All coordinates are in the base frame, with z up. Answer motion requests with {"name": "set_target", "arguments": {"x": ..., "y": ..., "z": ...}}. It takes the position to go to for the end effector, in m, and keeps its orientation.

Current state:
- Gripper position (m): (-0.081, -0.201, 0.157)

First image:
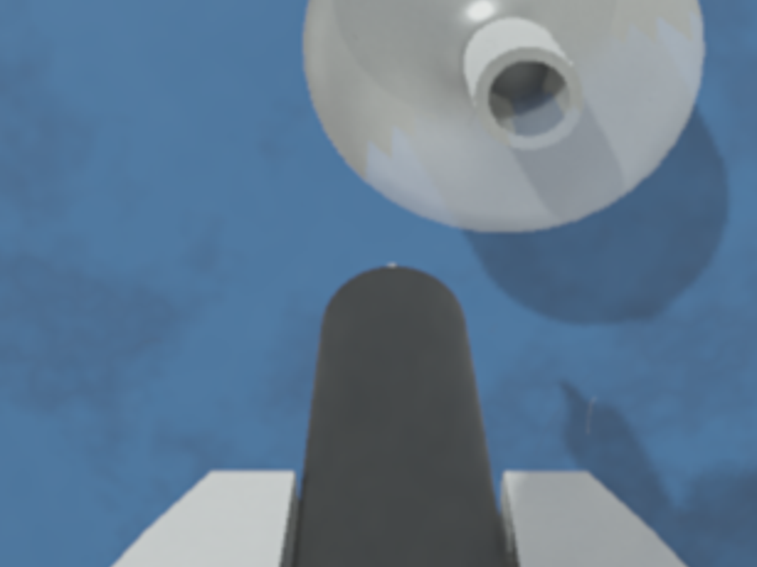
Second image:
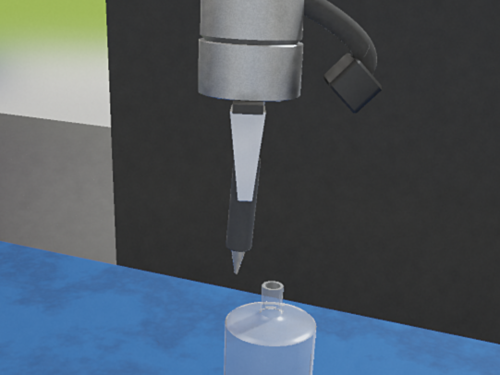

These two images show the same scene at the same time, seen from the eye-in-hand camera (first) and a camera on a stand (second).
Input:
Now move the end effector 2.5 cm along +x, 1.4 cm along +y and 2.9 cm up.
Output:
{"name": "set_target", "arguments": {"x": -0.056, "y": -0.187, "z": 0.186}}
